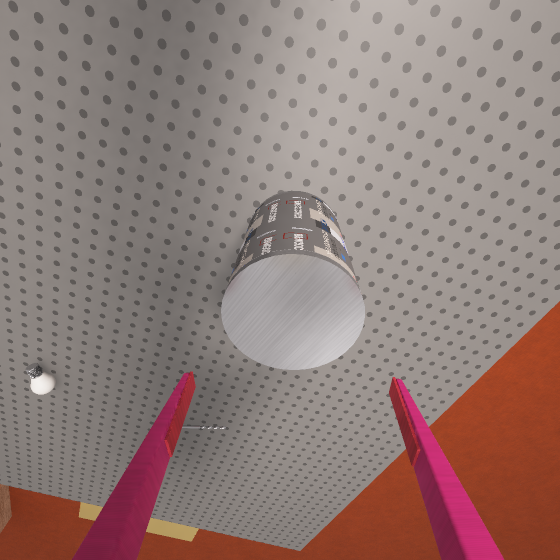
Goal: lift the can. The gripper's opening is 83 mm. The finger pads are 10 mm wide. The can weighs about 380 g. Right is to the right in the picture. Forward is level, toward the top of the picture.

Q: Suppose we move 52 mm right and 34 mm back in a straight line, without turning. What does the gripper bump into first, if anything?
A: Nothing
